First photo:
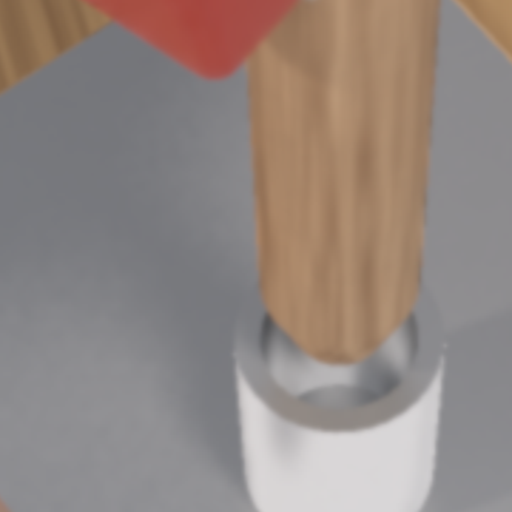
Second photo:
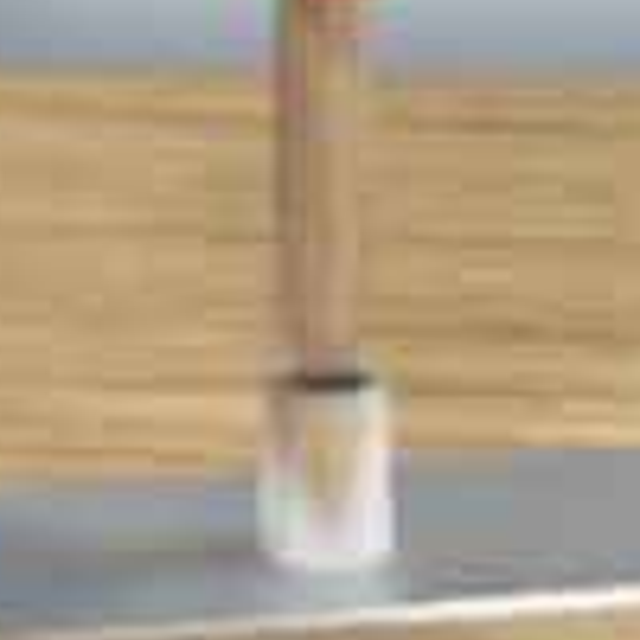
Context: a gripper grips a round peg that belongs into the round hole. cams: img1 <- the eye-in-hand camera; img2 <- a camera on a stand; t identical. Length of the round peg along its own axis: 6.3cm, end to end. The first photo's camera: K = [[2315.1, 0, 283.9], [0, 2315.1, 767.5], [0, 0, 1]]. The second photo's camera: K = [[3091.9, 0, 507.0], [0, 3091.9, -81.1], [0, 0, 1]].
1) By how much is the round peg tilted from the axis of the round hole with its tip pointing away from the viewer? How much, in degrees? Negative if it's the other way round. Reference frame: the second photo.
-0.1

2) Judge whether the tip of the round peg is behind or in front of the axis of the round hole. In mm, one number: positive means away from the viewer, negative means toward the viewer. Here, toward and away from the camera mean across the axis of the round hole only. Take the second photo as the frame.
0

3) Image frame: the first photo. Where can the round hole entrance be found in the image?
(339, 337)

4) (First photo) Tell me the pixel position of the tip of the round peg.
(339, 325)

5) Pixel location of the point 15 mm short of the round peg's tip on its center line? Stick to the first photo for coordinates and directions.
(340, 170)

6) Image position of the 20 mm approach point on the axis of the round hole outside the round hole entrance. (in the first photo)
(340, 127)

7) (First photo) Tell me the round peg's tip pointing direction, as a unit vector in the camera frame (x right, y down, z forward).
[0.02, 0.32, 0.95]

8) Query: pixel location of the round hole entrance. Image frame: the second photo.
(324, 381)

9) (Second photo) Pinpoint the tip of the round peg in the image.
(324, 366)

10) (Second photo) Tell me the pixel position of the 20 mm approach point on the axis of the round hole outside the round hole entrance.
(323, 166)

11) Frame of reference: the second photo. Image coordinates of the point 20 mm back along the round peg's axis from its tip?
(322, 151)

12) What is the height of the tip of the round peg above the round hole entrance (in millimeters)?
1

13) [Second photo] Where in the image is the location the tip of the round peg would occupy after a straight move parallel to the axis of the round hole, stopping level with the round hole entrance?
(324, 381)

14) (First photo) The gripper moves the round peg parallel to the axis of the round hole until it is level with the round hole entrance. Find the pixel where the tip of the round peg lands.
(339, 337)

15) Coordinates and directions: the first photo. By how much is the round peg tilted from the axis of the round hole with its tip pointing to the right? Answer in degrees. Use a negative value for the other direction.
-0.1

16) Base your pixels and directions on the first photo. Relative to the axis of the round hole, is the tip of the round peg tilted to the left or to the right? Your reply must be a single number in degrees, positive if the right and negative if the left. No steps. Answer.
-0.1
